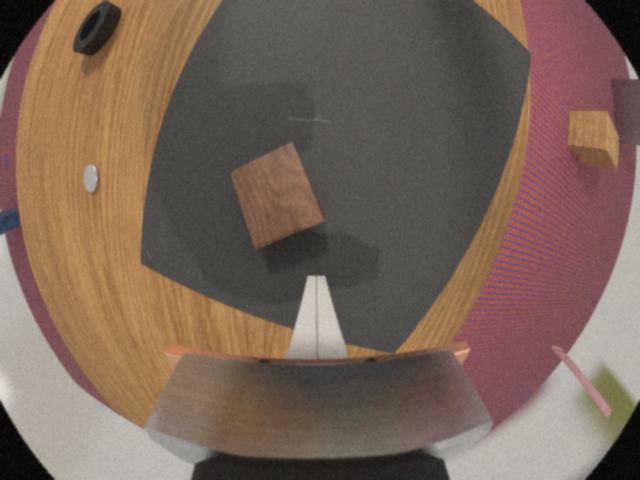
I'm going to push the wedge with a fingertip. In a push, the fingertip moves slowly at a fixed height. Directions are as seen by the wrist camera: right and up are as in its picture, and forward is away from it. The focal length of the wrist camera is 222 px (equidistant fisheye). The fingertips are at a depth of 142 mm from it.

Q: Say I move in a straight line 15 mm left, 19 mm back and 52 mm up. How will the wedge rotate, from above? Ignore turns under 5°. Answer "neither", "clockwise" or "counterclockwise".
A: counterclockwise

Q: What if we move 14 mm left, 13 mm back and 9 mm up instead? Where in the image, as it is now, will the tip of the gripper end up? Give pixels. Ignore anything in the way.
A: (292, 267)

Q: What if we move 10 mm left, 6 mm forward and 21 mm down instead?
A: (302, 306)
